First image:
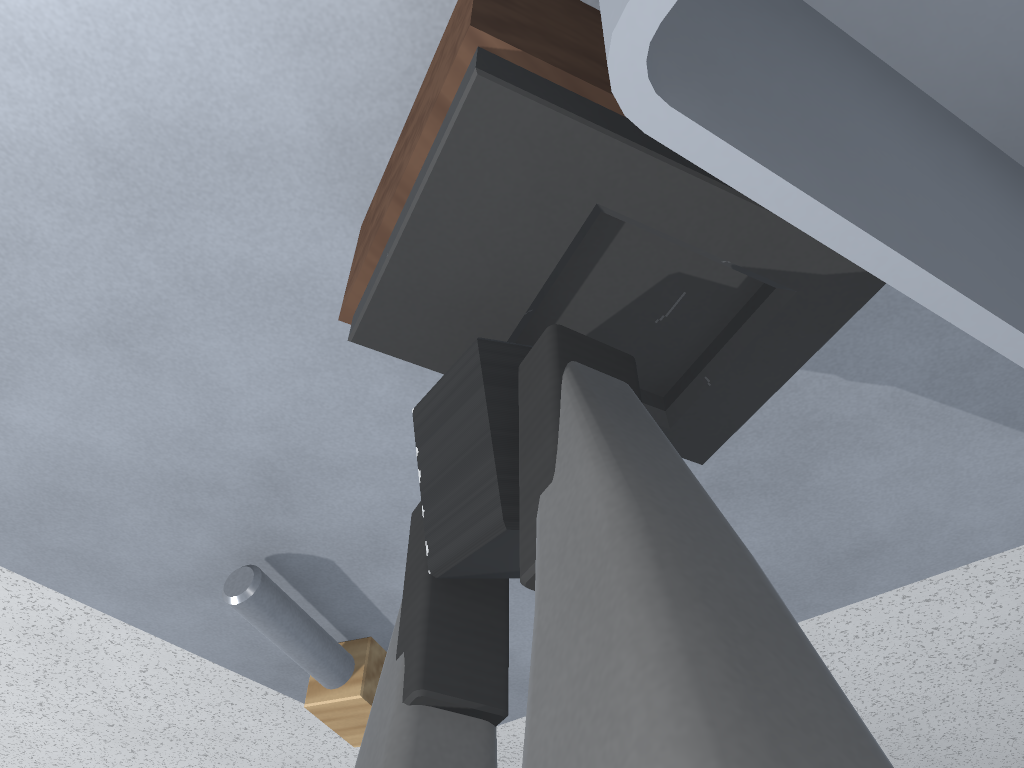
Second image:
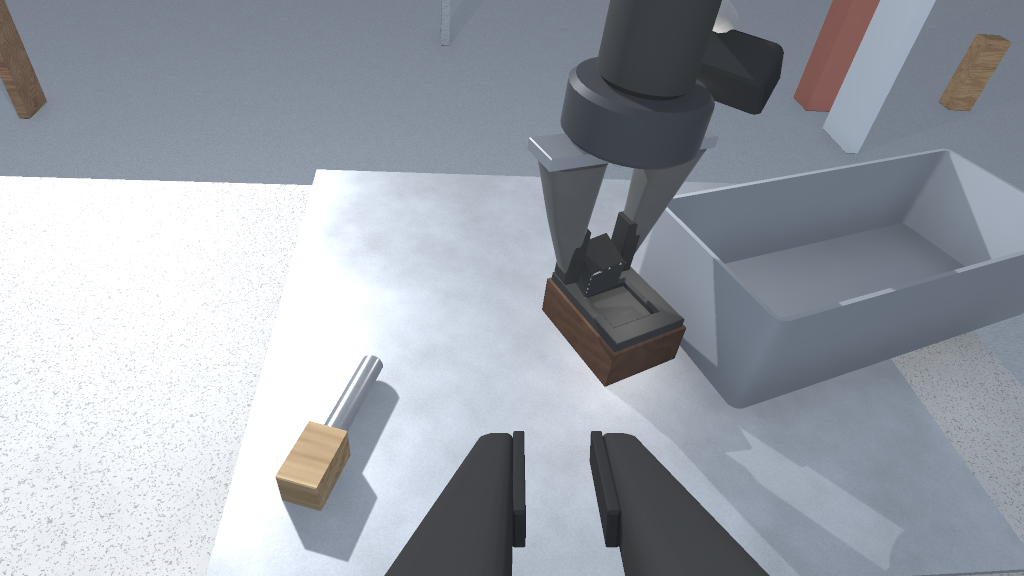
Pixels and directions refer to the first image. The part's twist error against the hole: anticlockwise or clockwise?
The twist error is clockwise.

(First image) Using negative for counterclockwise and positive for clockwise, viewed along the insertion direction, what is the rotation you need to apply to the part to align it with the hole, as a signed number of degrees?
-3°

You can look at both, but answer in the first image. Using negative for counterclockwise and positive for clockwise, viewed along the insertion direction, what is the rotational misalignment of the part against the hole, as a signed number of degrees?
+3°

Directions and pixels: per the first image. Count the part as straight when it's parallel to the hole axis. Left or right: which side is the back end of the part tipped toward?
Right

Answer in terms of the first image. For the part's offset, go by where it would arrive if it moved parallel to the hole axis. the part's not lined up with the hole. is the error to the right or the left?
to the left

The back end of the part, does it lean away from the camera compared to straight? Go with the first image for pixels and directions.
Yes

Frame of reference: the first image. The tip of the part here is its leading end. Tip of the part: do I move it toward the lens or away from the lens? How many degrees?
Away from the lens, 19°

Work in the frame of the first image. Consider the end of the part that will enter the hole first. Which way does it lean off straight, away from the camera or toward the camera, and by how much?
Toward the camera, 19°
